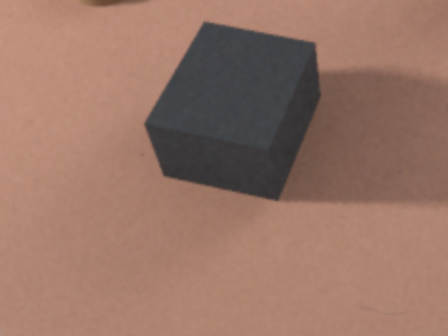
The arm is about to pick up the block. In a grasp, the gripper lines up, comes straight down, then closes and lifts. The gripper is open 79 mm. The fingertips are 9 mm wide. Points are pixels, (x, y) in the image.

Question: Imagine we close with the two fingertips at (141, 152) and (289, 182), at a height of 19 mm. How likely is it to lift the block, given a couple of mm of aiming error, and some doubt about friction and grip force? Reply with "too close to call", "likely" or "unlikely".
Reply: likely
